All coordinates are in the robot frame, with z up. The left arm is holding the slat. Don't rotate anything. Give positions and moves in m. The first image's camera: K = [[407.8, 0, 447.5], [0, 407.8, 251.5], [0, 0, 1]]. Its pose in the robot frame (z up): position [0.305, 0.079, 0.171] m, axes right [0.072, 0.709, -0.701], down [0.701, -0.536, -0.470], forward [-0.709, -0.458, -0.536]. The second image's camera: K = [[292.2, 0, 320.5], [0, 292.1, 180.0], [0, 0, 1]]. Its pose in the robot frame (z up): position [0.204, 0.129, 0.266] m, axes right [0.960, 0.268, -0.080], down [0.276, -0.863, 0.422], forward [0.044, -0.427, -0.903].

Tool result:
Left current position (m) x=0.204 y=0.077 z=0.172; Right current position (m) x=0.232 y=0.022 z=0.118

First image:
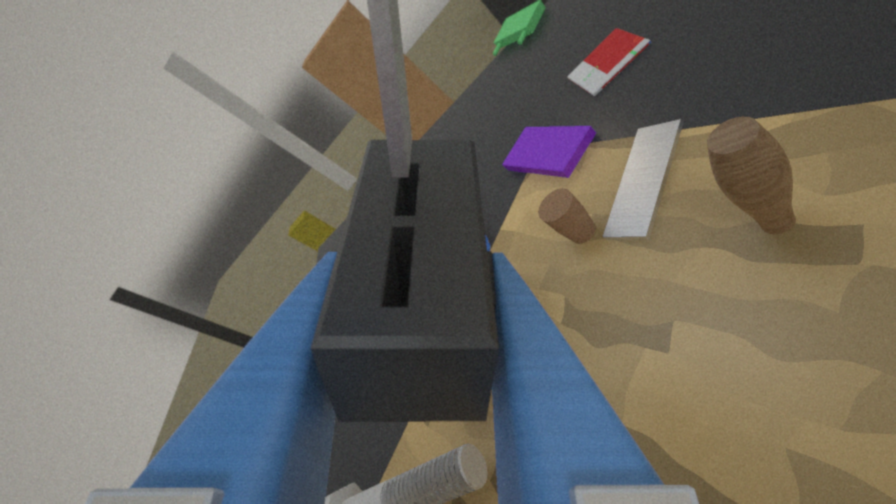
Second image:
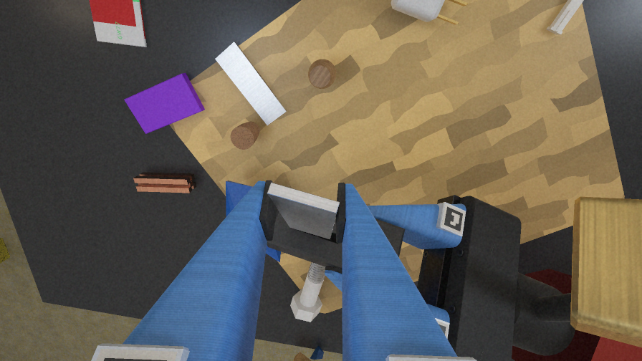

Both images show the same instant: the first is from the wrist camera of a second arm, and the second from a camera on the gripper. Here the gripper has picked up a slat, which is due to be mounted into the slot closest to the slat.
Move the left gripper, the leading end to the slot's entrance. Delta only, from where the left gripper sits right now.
x=0.005 y=-0.003 z=-0.005
